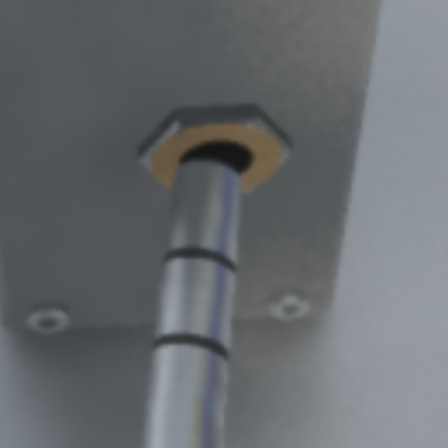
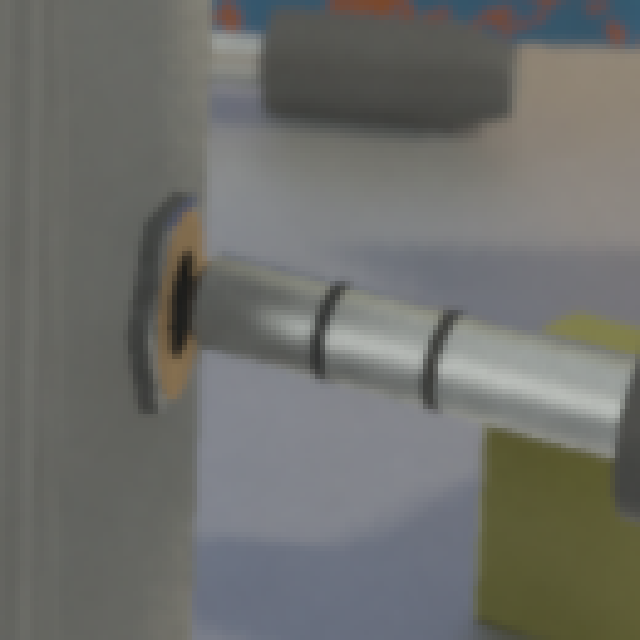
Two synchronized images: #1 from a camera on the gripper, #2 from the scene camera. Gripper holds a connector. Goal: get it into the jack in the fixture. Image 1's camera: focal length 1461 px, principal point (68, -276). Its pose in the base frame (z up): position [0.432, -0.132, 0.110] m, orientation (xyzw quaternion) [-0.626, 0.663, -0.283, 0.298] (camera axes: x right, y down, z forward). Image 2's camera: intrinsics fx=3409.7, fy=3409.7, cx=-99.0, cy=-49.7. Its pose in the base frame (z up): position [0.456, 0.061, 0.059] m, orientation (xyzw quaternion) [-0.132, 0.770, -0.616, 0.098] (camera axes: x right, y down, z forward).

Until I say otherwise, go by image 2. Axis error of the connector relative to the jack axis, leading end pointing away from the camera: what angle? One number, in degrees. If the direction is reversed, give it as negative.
9

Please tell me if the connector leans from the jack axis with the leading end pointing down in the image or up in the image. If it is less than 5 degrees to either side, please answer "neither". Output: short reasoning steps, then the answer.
Leading end at (201, 296)
20 mm back along its center line: (494, 373)
If it were straight, that would be at (512, 333)
The difference has a component of 41.2 px down in the image
At about 16.18 px/mm, that's 41.2 / 16.18 = 2.5 mm
Its tail end leans asin(2.5 / 20) = 7° that way, so its leading end points up in the image
Answer: up

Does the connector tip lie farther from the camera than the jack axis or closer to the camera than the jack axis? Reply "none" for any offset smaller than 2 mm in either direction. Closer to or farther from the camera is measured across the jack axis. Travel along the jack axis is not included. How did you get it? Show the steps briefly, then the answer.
Image 2: leading end at (201, 296), jack at (181, 304)
Image 1: leading end at (208, 169), jack at (216, 160)
Let g be the gap along the axis, d the offset away from image 2's camera, and s the offset downward in image 2
s ≈ -0.6 mm
In image 2 it looks 1.2 mm out along the axis: 0.97 g + 0.23 d = 1.2
In image 1 it looks -0.8 mm across the axis (right is positive): 0.91 d - 0.42 s = -0.8
Solving: g = 1.5 mm, d = -1.2 mm
Answer: none
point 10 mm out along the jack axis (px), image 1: (229, 260)
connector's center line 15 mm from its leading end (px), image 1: (192, 331)
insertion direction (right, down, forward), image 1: [-0.04, -0.66, 0.75]
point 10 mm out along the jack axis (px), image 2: (333, 322)
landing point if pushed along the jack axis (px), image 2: (178, 294)
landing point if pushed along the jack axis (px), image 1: (206, 155)

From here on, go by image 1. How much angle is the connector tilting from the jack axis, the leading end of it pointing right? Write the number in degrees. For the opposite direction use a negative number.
12

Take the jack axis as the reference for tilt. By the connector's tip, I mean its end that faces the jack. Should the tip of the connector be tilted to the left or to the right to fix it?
The tip should be tilted to the left.
